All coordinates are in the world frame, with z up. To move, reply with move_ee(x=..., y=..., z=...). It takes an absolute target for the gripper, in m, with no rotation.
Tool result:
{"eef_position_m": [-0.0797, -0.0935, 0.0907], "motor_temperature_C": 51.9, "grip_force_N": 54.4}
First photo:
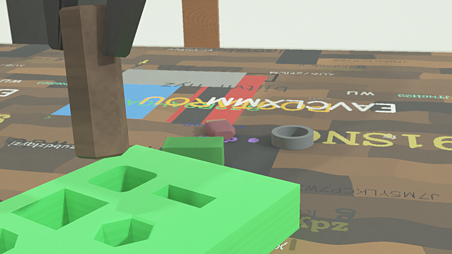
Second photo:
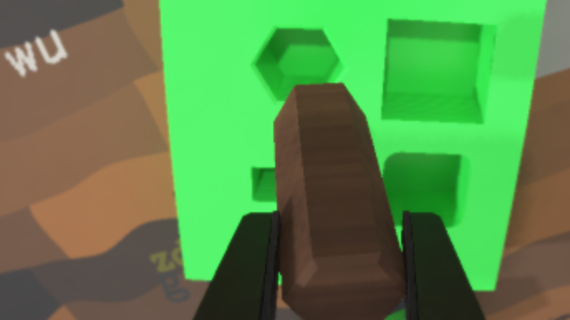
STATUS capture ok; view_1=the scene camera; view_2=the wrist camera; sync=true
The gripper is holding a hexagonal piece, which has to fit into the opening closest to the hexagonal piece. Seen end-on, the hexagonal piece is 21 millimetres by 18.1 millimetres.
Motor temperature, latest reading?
51.9 C
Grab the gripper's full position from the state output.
[-0.0797, -0.0935, 0.0907]
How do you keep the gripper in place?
move_ee(x=-0.0797, y=-0.0935, z=0.0907)
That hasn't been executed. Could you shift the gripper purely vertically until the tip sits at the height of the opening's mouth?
move_ee(x=-0.0797, y=-0.0935, z=0.0603)
